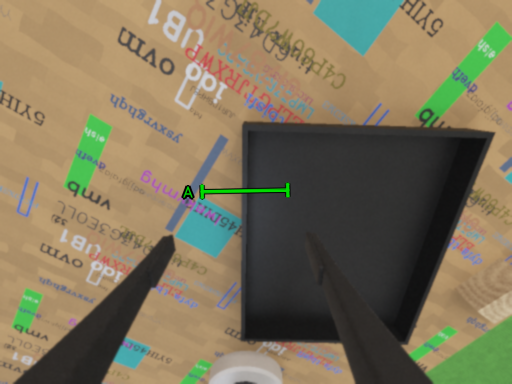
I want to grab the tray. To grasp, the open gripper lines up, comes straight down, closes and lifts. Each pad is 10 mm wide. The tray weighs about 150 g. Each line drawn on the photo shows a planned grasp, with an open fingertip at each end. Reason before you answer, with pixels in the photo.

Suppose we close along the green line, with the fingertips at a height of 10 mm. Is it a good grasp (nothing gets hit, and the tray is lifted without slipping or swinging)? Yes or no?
Open fingertips: (202, 191) and (287, 190)
Way in: clear.
The fingers overlap it by 13 mm from their tips.
Width at the pads: 3 mm
Once gripped, the pads press on it head-on.
Weight: about 150 g
Center of mass: (335, 245), 99 mm horizontally from the middle of where it's gripped
The pads can hold that.
Answer: Yes
